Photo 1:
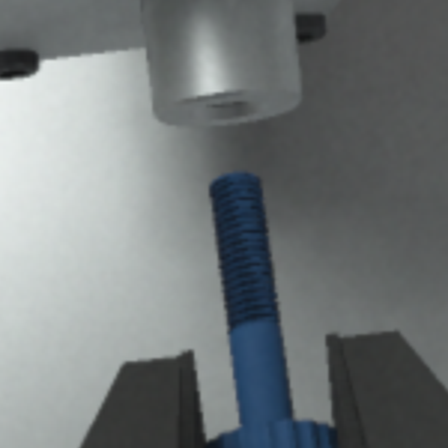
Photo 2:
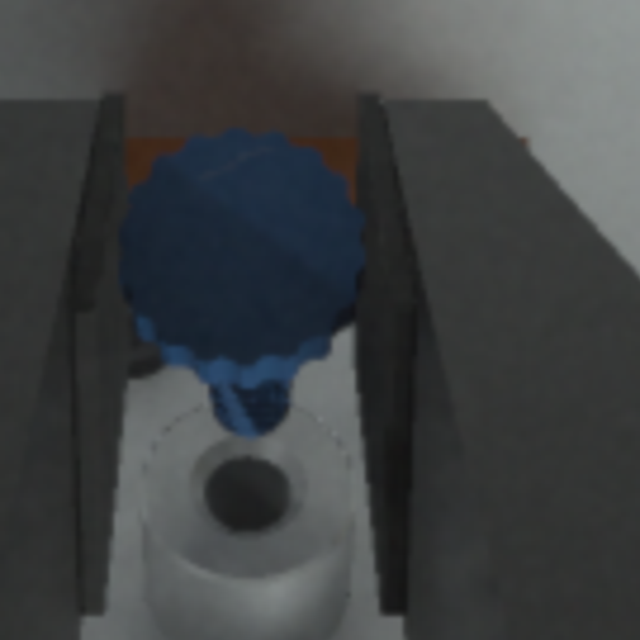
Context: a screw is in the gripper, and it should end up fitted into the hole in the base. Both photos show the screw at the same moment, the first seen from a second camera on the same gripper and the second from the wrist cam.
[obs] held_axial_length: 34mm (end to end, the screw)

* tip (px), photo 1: (234, 184)
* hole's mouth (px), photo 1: (228, 111)
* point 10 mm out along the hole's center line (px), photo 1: (239, 205)
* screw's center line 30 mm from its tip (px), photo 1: (270, 444)
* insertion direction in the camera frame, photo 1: [-0.11, -0.99, -0.12]
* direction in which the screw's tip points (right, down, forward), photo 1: [-0.12, -0.97, 0.22]
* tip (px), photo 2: (251, 398)
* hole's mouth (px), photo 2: (248, 485)
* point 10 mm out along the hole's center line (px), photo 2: (248, 409)
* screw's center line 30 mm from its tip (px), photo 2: (242, 268)
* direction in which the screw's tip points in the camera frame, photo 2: [0.02, 0.38, 0.92]
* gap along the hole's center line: 7 mm
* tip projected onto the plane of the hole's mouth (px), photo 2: (250, 454)
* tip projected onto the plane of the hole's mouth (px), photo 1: (227, 116)
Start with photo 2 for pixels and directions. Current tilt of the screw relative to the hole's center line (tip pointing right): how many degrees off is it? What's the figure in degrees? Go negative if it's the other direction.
1
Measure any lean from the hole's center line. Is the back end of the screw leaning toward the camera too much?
Yes
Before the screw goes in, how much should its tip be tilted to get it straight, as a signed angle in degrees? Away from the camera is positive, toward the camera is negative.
-19°
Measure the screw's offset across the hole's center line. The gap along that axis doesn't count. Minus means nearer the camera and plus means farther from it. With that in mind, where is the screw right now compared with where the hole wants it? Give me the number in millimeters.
+3 mm
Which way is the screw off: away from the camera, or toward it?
away
